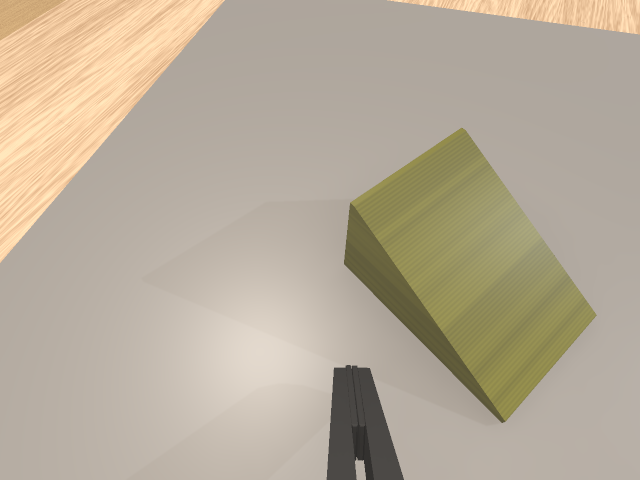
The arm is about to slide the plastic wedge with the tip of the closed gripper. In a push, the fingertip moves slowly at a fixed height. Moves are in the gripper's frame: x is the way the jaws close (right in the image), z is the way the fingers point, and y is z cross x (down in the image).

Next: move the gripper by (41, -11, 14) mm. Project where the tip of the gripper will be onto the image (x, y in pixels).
(463, 329)

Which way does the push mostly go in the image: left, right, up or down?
right

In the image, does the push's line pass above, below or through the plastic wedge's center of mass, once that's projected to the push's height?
Below it

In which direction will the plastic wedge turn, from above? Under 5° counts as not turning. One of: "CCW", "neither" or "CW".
CCW

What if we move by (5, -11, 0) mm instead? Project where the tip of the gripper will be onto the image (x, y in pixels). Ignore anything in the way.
(367, 351)

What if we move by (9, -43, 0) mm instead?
(386, 258)
